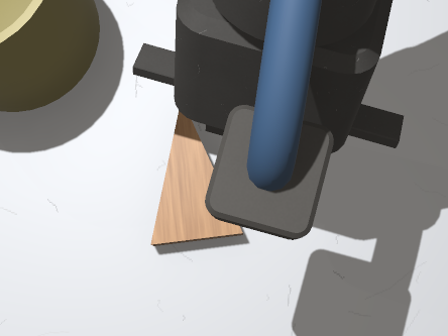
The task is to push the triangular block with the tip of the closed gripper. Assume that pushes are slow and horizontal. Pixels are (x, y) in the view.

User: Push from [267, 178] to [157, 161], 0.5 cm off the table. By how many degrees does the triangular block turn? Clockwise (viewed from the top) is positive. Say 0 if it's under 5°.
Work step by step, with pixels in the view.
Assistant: In the view, it goes mostly left.
The center of mass is at [192, 192].
The push's line passes above the center of mass.
Pushing left, above the center of mass, turns it counterclockwise.
Answer: -46
